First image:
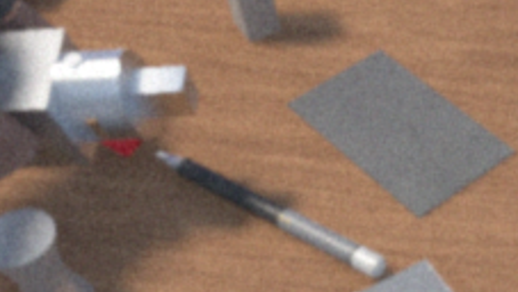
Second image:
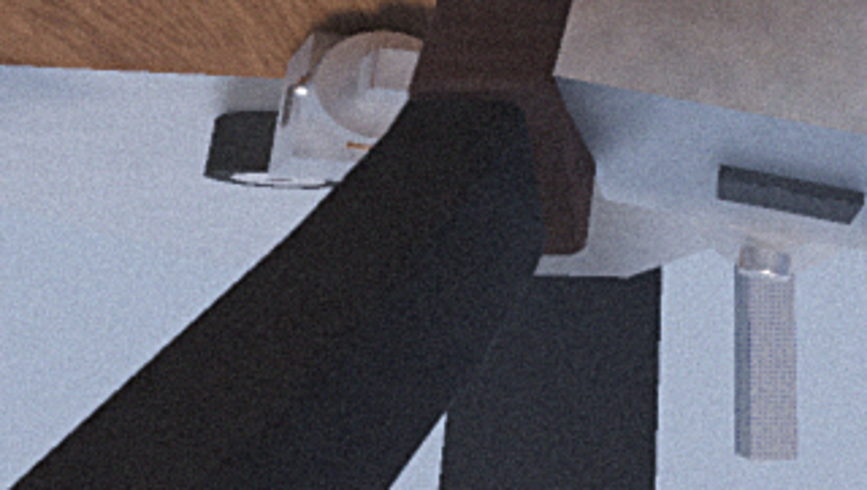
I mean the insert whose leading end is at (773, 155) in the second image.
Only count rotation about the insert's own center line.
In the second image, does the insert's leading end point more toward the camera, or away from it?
away

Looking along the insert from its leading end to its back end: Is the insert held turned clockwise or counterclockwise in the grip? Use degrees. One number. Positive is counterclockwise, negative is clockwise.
+10.0

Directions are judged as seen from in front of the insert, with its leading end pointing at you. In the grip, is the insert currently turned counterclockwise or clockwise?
counterclockwise

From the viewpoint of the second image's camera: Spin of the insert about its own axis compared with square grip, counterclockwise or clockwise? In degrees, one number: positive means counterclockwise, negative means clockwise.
-10.0
